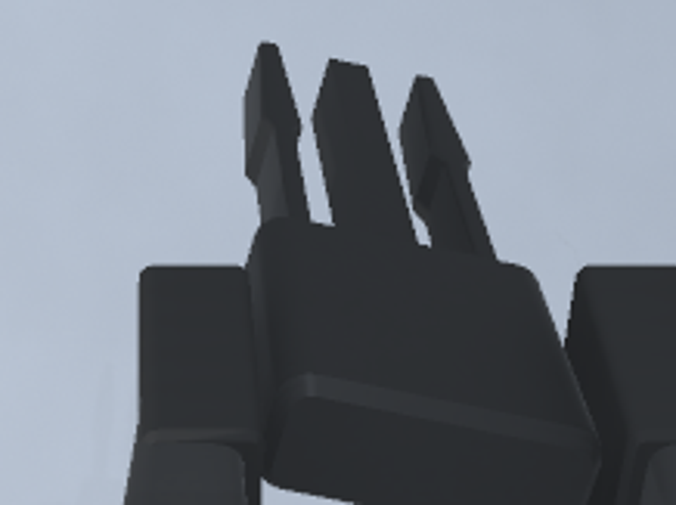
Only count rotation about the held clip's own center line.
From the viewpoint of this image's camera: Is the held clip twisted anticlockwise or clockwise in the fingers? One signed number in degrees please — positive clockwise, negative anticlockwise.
13
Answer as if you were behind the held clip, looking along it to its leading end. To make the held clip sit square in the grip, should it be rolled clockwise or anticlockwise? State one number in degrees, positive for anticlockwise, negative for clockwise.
13
